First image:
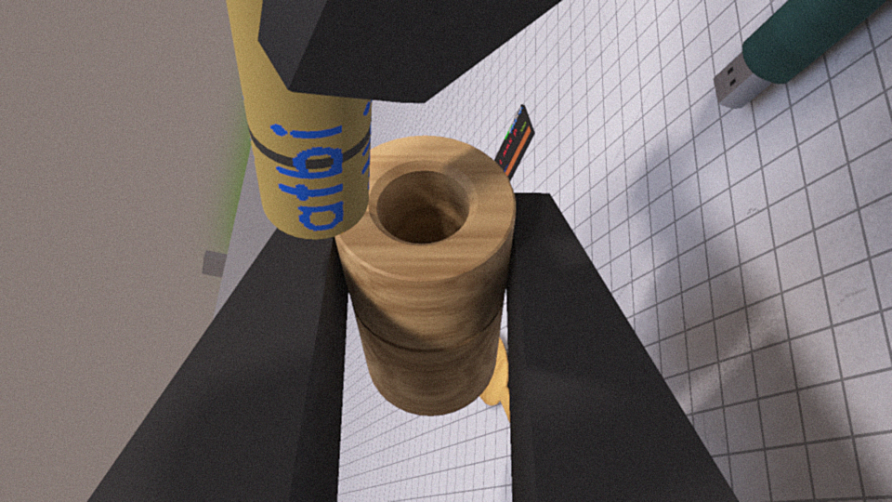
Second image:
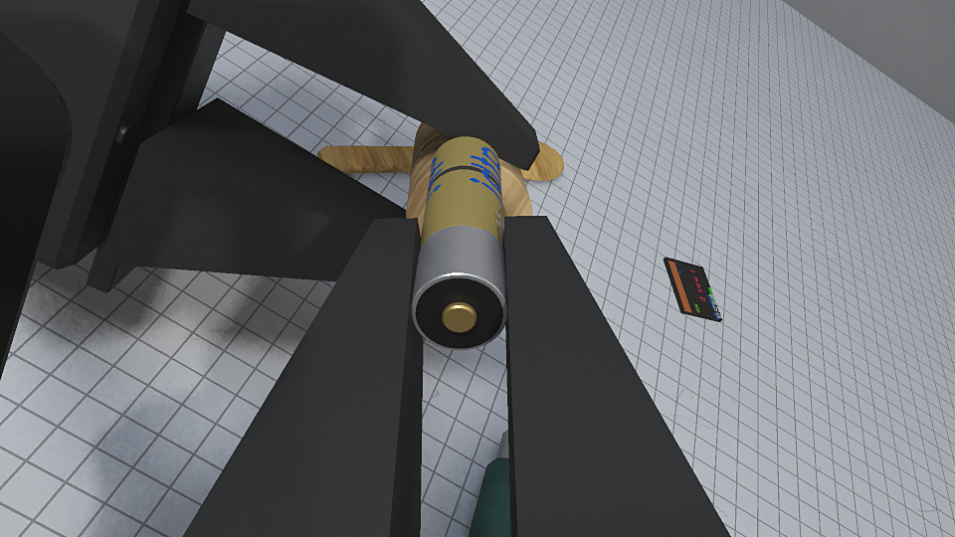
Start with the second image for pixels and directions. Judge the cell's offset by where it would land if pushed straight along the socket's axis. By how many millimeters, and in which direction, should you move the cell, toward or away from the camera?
16.5 mm away from the camera

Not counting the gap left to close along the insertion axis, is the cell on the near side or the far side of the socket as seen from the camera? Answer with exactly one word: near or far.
near

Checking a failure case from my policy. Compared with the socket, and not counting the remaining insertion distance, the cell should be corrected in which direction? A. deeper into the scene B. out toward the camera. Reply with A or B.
A

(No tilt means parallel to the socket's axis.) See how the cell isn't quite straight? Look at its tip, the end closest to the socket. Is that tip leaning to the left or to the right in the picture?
Right

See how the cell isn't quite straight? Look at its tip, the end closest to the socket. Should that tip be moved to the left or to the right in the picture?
Left

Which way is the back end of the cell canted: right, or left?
It's canted left.

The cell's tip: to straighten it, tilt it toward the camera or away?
Away, by 6°.

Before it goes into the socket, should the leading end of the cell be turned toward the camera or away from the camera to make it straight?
away

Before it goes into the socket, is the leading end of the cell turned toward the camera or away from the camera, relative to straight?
toward
